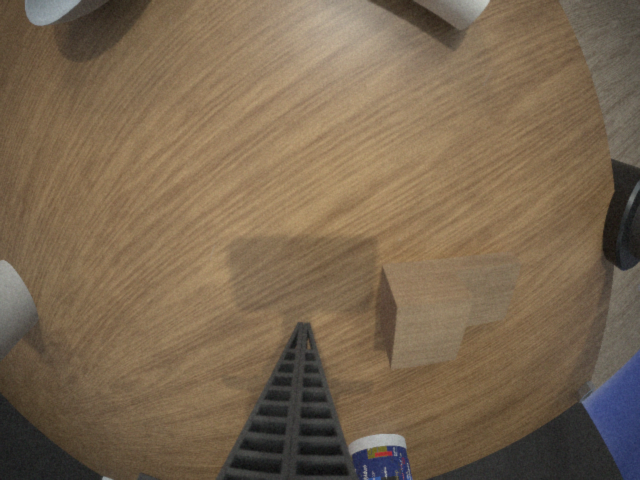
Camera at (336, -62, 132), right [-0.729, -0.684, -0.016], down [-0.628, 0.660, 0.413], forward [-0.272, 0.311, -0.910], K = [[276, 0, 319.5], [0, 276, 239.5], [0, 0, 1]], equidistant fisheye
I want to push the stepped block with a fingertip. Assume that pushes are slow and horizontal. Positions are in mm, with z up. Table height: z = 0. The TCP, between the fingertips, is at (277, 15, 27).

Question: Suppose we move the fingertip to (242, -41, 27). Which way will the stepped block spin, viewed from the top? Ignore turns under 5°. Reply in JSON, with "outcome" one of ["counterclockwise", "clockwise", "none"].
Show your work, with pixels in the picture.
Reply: The push goes from (304, 325) to (432, 297).
In the picture, it goes mostly right.
The center of mass is at (440, 305). Projected to the push's height, it's at (447, 317).
The push's line passes above the center of mass.
Pushing right, above the center of mass, turns it clockwise.
Answer: {"outcome": "clockwise"}

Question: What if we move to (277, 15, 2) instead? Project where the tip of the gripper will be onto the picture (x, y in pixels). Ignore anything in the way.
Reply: (306, 297)

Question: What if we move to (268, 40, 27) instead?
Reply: (287, 356)

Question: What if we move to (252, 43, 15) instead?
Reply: (306, 357)

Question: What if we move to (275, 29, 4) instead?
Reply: (293, 314)

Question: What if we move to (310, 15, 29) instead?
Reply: (251, 291)

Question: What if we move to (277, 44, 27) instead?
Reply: (270, 352)
